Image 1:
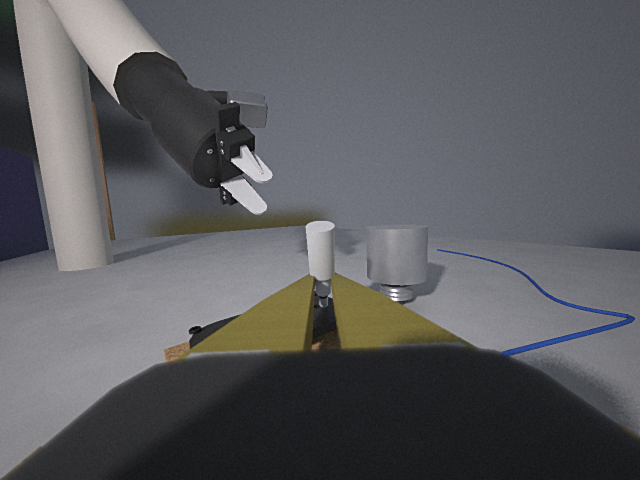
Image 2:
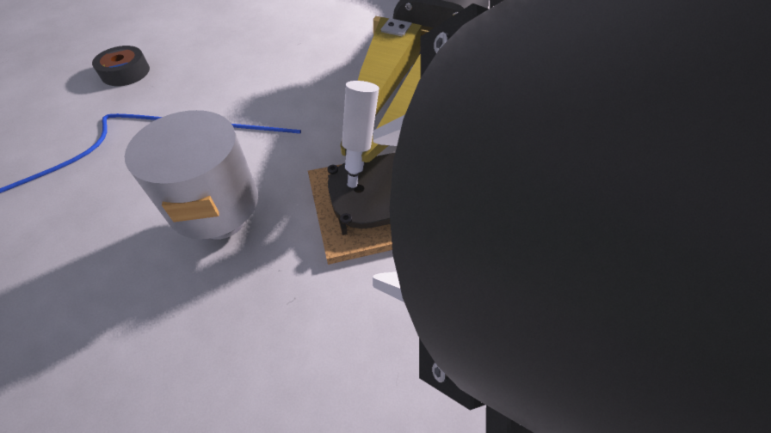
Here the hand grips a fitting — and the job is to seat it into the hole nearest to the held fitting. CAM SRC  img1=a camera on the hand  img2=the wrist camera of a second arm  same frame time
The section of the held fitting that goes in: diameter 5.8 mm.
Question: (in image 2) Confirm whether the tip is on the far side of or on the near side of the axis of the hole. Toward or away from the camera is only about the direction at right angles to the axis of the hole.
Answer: far side
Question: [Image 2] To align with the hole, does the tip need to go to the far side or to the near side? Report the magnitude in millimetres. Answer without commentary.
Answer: 2.1 mm to the near side
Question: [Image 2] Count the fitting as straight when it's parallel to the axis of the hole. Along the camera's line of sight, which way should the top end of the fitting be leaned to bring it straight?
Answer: Toward the camera
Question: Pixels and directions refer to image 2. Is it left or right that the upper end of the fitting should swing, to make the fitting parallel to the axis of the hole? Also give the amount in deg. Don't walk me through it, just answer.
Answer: 9 degrees left
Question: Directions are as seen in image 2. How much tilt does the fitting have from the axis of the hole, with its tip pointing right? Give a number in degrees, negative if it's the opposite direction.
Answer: -9
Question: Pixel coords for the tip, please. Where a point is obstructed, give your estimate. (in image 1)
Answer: (323, 304)
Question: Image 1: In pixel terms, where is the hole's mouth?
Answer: (317, 306)
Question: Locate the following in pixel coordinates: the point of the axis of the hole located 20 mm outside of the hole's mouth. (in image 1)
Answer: (316, 278)
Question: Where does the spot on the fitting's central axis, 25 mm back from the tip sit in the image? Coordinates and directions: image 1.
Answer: (322, 274)
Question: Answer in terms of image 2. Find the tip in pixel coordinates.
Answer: (352, 185)
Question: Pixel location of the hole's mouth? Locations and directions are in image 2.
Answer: (358, 188)
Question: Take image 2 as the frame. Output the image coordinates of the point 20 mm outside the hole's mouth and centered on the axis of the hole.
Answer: (357, 164)
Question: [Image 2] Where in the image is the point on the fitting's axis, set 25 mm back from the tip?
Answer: (356, 146)
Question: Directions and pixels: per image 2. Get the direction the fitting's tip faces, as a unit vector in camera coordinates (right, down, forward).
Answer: [-0.13, 0.80, 0.58]
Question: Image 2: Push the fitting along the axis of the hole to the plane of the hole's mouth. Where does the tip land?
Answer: (352, 186)
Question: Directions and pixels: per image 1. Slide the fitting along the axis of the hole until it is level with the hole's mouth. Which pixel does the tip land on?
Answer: (323, 306)
